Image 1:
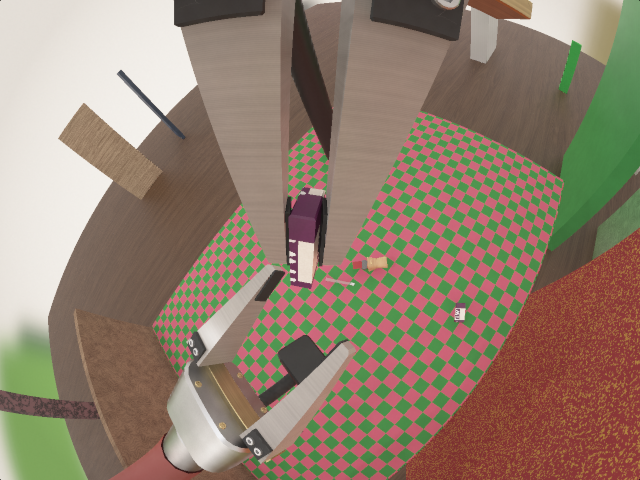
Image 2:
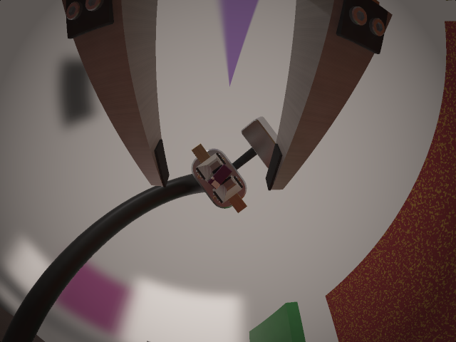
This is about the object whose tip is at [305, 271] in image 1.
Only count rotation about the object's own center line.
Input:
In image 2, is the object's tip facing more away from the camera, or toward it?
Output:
Toward

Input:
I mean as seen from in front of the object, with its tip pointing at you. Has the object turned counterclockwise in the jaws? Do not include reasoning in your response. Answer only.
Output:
Yes
